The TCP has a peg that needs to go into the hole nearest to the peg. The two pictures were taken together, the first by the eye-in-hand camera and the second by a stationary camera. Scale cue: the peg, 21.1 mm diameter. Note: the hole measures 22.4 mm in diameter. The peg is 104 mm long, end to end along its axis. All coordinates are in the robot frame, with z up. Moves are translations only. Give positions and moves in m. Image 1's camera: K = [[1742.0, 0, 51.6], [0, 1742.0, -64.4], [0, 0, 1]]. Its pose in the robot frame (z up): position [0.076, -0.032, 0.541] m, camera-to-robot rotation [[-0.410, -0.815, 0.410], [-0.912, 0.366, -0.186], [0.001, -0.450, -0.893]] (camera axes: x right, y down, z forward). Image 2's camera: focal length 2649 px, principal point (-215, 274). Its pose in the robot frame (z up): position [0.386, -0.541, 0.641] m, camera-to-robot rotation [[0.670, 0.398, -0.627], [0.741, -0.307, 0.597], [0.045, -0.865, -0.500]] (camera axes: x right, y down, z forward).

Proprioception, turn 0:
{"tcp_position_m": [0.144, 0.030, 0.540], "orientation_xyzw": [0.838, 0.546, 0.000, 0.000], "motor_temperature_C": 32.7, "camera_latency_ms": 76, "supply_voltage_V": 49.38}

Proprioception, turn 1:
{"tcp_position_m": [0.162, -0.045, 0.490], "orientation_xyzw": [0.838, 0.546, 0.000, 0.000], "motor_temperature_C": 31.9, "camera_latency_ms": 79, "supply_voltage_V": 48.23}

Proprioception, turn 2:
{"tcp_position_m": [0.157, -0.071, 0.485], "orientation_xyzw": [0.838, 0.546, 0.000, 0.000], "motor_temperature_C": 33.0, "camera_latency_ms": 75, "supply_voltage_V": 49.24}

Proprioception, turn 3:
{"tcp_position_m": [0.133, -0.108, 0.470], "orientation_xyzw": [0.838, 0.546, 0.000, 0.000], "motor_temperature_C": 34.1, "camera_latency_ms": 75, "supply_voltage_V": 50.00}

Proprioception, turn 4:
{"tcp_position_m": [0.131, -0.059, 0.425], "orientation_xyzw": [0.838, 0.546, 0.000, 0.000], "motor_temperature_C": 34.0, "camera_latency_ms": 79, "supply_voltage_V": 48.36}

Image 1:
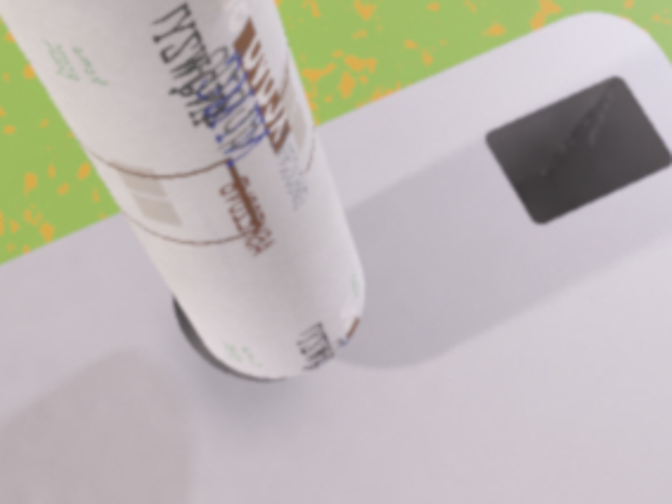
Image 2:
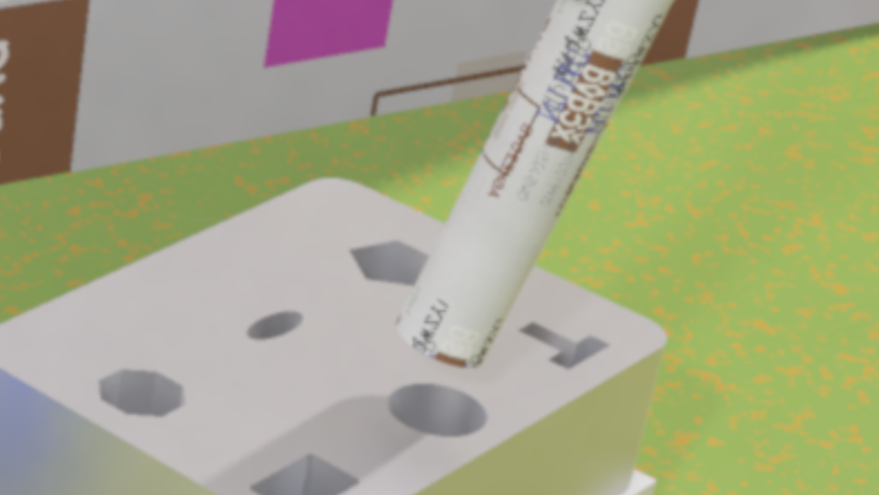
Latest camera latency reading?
79 ms

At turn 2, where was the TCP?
[0.157, -0.071, 0.485]

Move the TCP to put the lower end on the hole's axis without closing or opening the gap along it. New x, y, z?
[0.135, -0.061, 0.425]

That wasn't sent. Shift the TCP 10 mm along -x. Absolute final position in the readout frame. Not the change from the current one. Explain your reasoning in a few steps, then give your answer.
Now at [0.131, -0.059, 0.425]
Move by [-0.010, 0.000, 0.000]
x: 0.131 - 0.010 = 0.121
y: -0.059 + 0.000 = -0.059
z: 0.425 + 0.000 = 0.425
So: [0.121, -0.059, 0.425]
